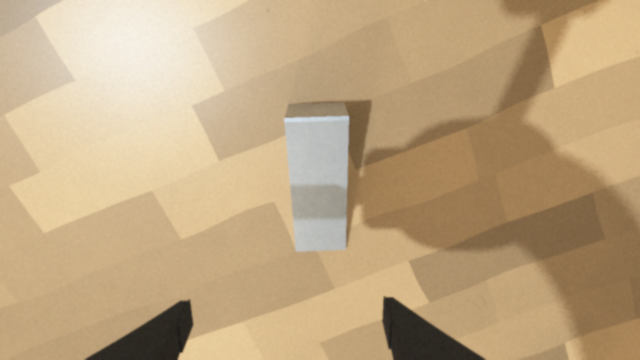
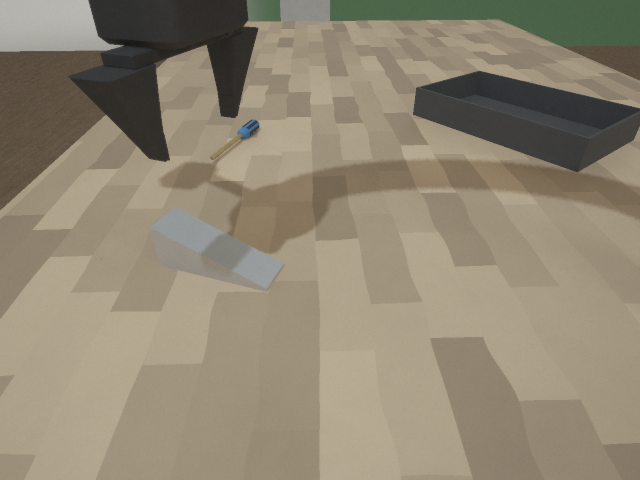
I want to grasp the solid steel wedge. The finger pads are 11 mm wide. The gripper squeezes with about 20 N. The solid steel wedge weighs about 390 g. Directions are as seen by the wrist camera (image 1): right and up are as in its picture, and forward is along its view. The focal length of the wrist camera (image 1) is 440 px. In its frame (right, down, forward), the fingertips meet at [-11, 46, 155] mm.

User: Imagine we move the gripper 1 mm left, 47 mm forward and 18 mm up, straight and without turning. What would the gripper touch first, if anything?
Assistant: Nothing

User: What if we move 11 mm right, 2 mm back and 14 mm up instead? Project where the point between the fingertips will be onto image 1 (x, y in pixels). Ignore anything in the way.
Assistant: [317, 271]

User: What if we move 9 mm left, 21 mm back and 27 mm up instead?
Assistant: [251, 242]
